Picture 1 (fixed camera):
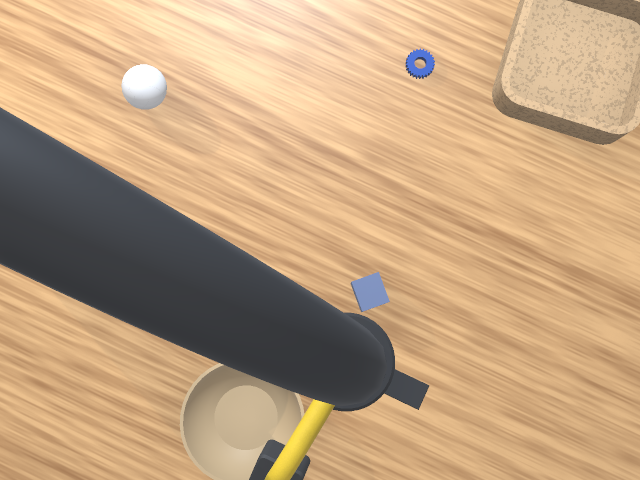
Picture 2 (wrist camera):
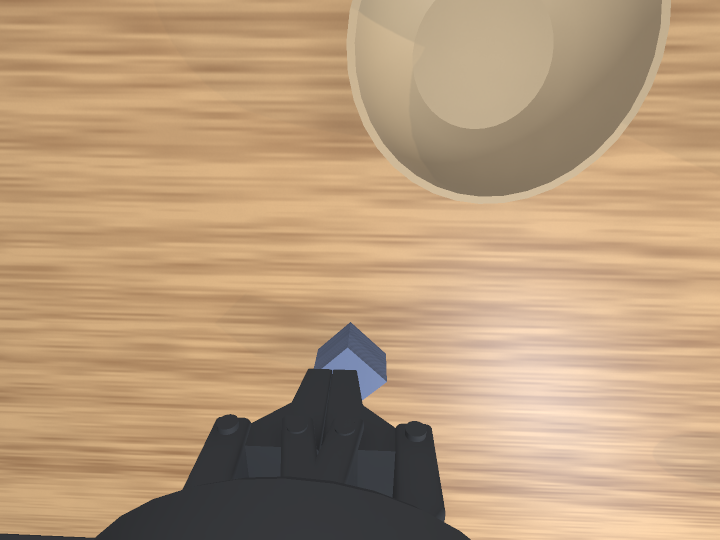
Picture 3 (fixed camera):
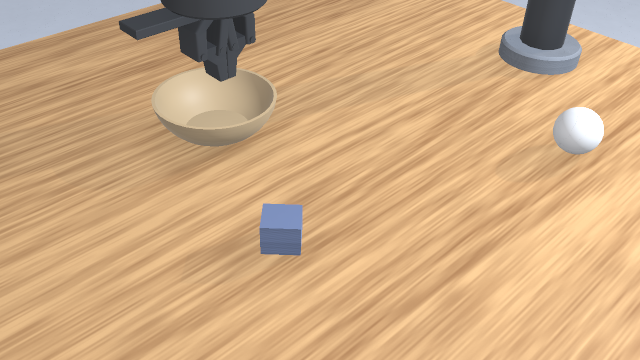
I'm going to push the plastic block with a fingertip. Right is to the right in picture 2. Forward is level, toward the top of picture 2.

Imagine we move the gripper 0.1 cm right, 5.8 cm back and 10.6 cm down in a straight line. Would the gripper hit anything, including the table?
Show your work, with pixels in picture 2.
Path of the gripper's tip: (332, 395) to (355, 353)
Height above the table: 11.5 cm to 1.0 cm
After 10.3 cm, a finger hits the plastic block at (340, 369).
Answer: Yes.
